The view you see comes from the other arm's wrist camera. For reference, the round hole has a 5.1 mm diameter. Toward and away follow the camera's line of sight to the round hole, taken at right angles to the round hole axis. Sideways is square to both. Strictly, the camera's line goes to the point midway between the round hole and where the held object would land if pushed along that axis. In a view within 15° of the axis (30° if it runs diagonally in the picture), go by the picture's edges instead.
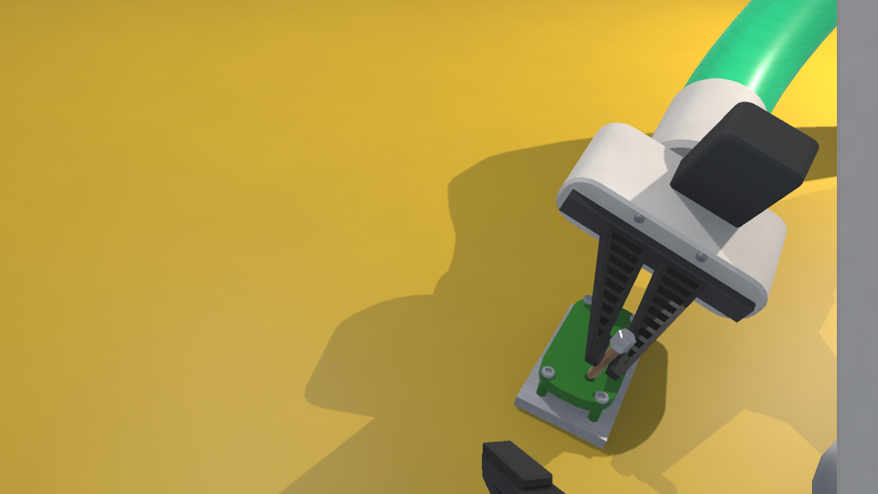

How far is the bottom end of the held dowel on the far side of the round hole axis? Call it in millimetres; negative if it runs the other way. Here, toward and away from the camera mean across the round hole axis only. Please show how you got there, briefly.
Lower end at [589, 376], round hole at [590, 377]
Gap along the axis ≈ 6.8 mm
Pushed straight in, it lands at [585, 386]
Its miss has a component of 10.4 px to the near side
Scale that way ≈ 1.55 px/mm
Offset = 10.4 / 1.55 = 6.7 mm
=> -6.7
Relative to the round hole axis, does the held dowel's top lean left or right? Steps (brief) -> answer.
Lower end at [589, 376]
30 mm back along its center line: [627, 336]
If it were straight, that would be at [608, 328]
The difference has a component of 20.4 px right
At about 2.52 px/mm, that's 20.4 / 2.52 = 8.1 mm
Its top leans asin(8.1 / 30) = 16° that way, so its lower end points left
=> right
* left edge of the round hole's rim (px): [584, 375]
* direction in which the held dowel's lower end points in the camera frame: [-0.37, 0.69, 0.63]
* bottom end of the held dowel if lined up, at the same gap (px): [594, 367]
